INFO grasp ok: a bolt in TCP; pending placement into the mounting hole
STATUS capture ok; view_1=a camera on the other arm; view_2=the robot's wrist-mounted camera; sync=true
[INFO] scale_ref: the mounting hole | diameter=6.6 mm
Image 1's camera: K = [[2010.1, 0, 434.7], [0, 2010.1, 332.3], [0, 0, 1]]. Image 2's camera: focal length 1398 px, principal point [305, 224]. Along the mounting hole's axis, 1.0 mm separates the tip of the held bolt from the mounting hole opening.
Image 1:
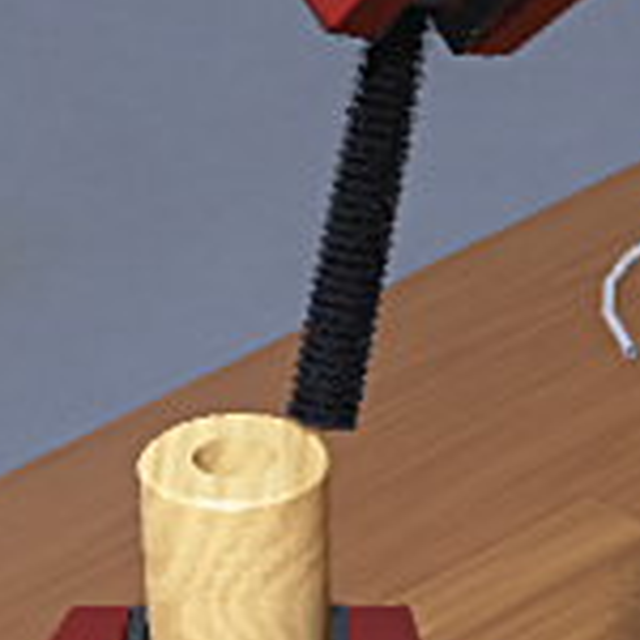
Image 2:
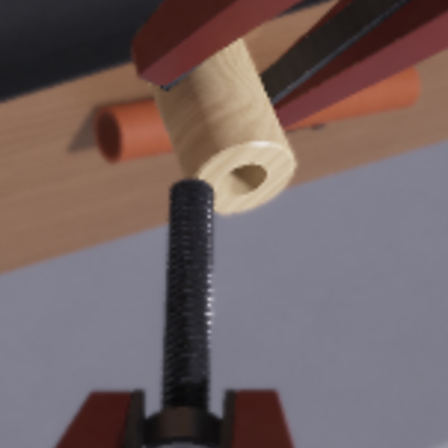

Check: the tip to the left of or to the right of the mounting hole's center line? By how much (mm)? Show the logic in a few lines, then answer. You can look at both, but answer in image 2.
Tip at [192, 189], mounting hole at [243, 180]
Gap along the axis ≈ 1.0 mm
Pushed straight in, it lands at [190, 184]
Its miss has a component of 51.1 px left
Scale that way ≈ 7.59 px/mm
Offset = 51.1 / 7.59 = 6.7 mm
Answer: 6.7 mm left
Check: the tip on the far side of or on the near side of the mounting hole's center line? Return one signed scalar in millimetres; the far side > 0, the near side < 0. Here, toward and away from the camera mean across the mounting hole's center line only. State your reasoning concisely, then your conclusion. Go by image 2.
Image 2: tip at [192, 189], mounting hole at [243, 180]
Image 1: tip at [321, 421], mounting hole at [234, 456]
Let g be the gap along the axis, d the offset away from image 2's camera, and s the offset to the right in image 2
s ≈ -6.7 mm
In image 2 it looks -1.3 mm out along the axis: 0.82 g + 0.58 d + 0.01 s = -1.3
In image 1 it looks 6.9 mm across the axis (right is positive): -0.8 d - 0.6 s = 6.9
Solving: g = 1.0 mm, d = -3.6 mm
Answer: -3.6
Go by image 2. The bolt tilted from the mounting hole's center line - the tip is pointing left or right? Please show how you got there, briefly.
Tip at [192, 189]
30 mm back along its center line: [185, 396]
If it were straight, that would be at [264, 381]
The difference has a component of 79.1 px left
At about 8.46 px/mm, that's 79.1 / 8.46 = 9.3 mm
Its back end leans asin(9.3 / 30) = 18° that way, so its tip points right
Answer: right
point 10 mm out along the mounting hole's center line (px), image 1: [230, 339]
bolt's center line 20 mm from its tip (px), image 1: [369, 173]
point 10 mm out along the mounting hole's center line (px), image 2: [267, 238]
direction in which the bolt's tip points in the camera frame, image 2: [-0.02, -0.83, 0.55]
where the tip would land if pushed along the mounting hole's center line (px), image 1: [321, 432]
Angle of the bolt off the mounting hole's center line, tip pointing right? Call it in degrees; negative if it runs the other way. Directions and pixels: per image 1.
-12
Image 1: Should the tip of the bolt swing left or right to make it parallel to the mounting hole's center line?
right
